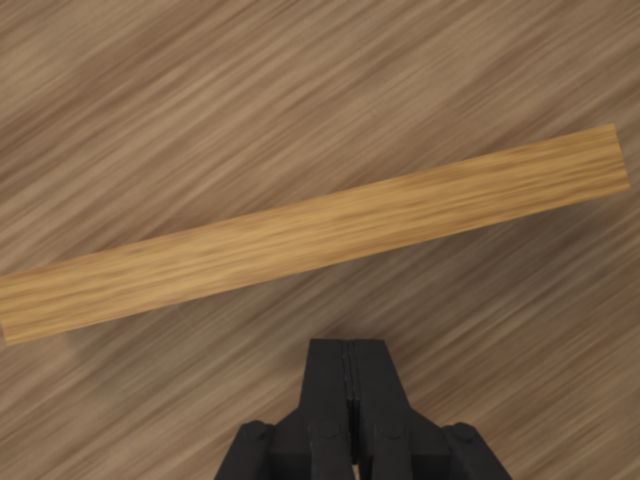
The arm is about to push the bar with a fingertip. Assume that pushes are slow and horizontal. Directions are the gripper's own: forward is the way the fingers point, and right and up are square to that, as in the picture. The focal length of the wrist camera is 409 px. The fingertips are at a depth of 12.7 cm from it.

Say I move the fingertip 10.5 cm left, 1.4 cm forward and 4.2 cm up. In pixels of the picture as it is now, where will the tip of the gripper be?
[10, 223]

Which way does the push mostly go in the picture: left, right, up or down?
left

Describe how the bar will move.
It slides, and turns clockwise by about 20° (seen from above).
